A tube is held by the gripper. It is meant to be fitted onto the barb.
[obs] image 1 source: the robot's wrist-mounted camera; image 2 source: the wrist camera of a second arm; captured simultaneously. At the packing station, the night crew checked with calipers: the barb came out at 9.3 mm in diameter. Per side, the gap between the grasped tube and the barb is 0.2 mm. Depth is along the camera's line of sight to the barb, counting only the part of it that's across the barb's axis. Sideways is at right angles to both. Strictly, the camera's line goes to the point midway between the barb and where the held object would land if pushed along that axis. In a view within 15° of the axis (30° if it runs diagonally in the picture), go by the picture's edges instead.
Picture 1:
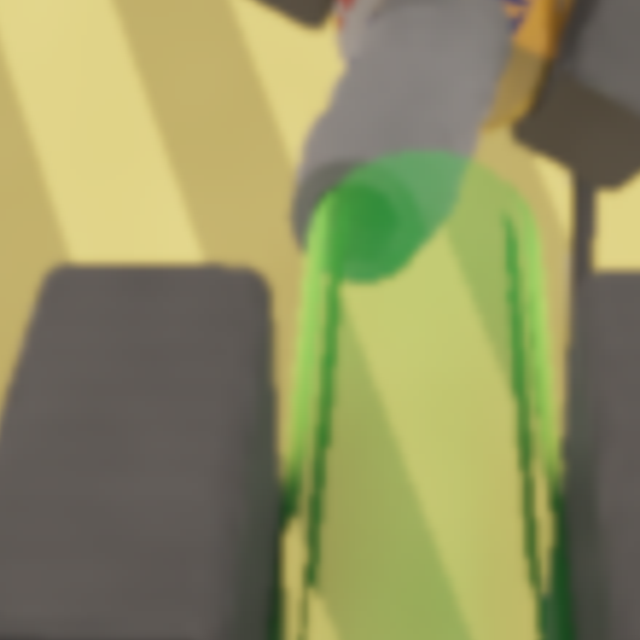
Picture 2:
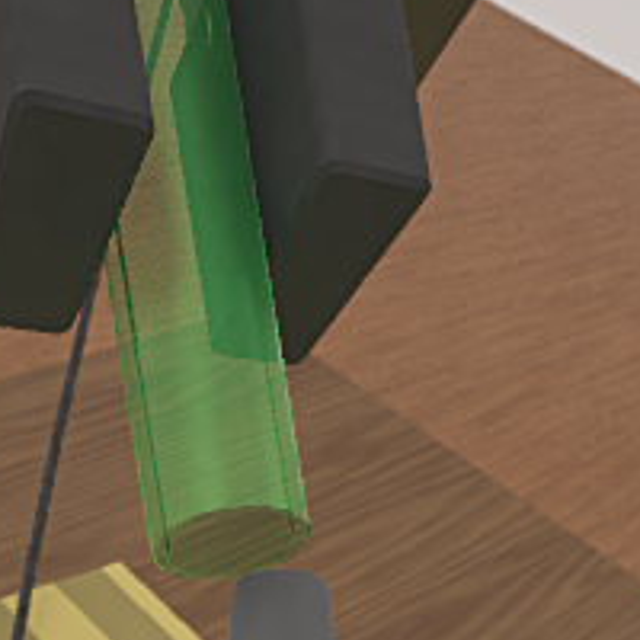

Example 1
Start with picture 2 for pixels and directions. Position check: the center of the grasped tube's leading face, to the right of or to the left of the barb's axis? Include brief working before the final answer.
Leading end at [231, 548], barb at [281, 588]
Gap along the axis ≈ 2.4 mm
Pushed straight on, it lands at [231, 580]
Its miss has a component of 50.2 px to the left
Scale that way ≈ 13.19 px/mm
Offset = 50.2 / 13.19 = 3.8 mm
So: left

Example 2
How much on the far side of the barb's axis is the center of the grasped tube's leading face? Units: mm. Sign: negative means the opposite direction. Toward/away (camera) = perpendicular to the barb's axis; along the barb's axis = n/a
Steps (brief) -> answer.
Picture 2: leading end at [231, 548], barb at [281, 588]
Picture 1: leading end at [424, 254], barb at [356, 223]
Let g be the gap along the axis, d the offset away from picture 2's camera, and s the offset to the right in picture 2
s ≈ -3.8 mm
In picture 2 it looks 2.8 mm out along the axis: 0.93 g - 0.37 d - 0.01 s = 2.8
In picture 1 it looks -0.1 mm out along the axis: 0.45 g + 0.89 d - 0.02 s = -0.1
Solving: g = 2.4 mm, d = -1.4 mm
So: -1.4

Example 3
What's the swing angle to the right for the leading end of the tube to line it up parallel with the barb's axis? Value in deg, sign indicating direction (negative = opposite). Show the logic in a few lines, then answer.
Leading end at [231, 548]
30 mm back along its center line: [167, 150]
If it were straight, that would be at [235, 150]
The difference has a component of 67.8 px to the left
At about 13.35 px/mm, that's 67.8 / 13.35 = 5.1 mm
Its rear end leans asin(5.1 / 30) = 10° that way, so its leading end points to the right
So: -10
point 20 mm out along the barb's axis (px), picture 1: [271, 406]
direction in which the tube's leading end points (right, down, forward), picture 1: [-0.01, -0.59, 0.81]
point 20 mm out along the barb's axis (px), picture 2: [284, 328]
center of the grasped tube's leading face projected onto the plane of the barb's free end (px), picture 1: [431, 234]
